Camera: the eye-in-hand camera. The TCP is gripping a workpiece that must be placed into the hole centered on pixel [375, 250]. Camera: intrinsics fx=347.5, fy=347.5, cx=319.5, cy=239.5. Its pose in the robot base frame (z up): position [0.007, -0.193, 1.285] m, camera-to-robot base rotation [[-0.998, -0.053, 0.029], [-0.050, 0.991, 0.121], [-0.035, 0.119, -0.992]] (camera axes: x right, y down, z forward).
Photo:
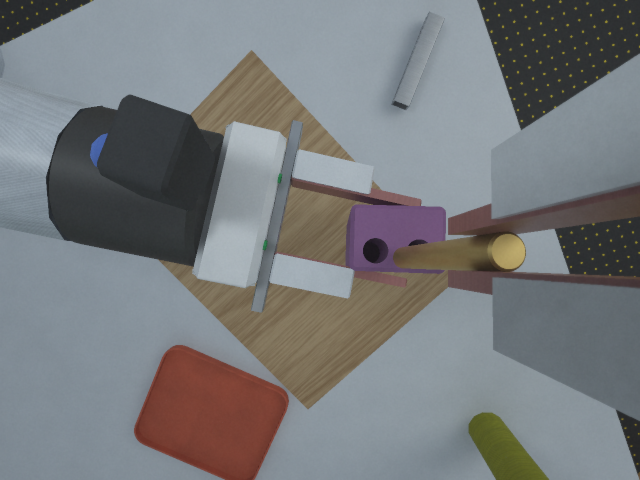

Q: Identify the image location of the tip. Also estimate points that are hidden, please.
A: (402, 257)
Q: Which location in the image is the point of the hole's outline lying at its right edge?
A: (388, 250)
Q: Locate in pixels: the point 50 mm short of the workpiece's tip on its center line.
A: (450, 254)
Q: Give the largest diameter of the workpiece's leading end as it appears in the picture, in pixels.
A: 18 px
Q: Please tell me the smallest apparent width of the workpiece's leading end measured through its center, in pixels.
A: 18 px
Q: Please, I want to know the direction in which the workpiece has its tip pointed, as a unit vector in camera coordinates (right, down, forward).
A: [-0.09, 0.07, 0.99]
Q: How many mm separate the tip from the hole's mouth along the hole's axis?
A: Hard to tell when looking along the axis: about 0 to 13 mm. A look from the side would help.
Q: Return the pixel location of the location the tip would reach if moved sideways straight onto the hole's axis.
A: (376, 250)
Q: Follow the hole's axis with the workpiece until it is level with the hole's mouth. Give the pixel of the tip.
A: (401, 257)
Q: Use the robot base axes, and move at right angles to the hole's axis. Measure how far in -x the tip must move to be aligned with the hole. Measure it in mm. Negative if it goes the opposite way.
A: -12.9
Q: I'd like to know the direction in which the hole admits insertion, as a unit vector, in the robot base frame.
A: [-0.02, 0.19, -0.98]
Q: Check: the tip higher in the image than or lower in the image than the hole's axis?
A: lower
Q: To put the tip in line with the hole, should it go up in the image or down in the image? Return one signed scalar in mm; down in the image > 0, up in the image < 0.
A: -3.6
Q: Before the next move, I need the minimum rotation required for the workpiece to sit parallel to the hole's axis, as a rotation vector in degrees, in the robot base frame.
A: [-1, 8, 1]
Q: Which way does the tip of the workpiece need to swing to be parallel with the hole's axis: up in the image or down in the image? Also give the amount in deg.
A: 0°
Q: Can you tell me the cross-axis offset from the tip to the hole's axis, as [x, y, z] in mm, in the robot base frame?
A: [12.9, -2.8, -0.8]
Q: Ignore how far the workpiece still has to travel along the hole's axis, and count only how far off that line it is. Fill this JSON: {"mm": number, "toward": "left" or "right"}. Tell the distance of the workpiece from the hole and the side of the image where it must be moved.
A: {"mm": 12.7, "toward": "left"}
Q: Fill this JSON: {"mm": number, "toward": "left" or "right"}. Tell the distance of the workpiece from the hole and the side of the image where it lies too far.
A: {"mm": 12.7, "toward": "right"}
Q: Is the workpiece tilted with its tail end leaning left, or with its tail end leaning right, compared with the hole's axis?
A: right
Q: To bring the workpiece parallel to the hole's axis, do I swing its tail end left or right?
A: left
